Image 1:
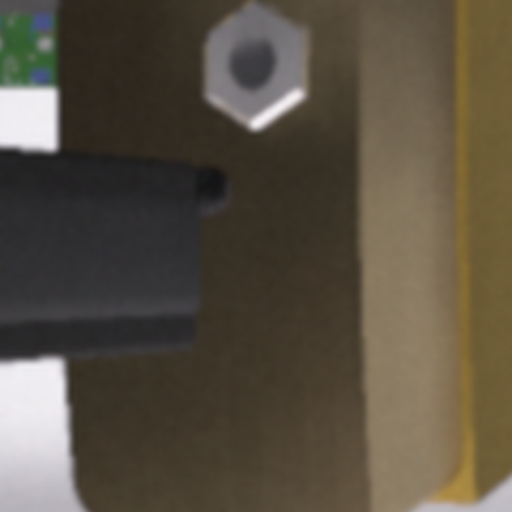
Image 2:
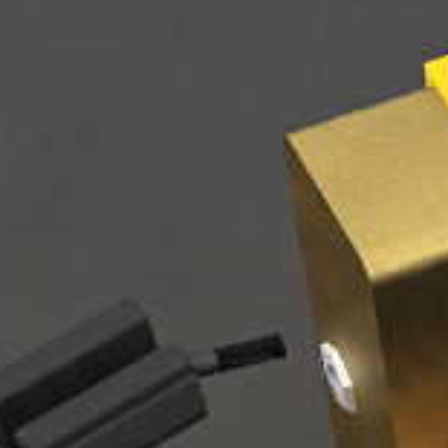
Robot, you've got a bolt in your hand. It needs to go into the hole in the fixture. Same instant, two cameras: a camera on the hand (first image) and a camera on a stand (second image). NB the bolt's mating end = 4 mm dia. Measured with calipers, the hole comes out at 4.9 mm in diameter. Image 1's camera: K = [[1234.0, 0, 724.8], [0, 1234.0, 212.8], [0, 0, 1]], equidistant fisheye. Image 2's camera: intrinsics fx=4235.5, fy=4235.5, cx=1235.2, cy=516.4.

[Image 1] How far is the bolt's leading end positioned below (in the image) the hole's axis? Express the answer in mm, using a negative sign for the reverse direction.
+10.7
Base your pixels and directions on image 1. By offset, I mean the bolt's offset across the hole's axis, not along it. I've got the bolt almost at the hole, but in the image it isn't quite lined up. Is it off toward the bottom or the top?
bottom
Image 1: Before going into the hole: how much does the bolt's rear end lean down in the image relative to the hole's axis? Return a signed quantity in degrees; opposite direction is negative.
+5.7
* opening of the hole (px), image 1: (252, 62)
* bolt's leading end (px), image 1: (211, 188)
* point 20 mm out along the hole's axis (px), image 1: (116, 45)
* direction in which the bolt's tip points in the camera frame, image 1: [0.10, -0.15, 0.98]
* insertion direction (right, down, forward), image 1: [0.15, -0.05, 0.99]
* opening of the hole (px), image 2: (334, 379)
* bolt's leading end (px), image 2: (282, 345)
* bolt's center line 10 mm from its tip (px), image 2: (216, 360)
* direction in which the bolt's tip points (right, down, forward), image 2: [0.88, -0.25, 0.40]
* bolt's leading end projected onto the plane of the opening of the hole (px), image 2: (325, 329)
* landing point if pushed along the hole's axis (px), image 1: (251, 186)
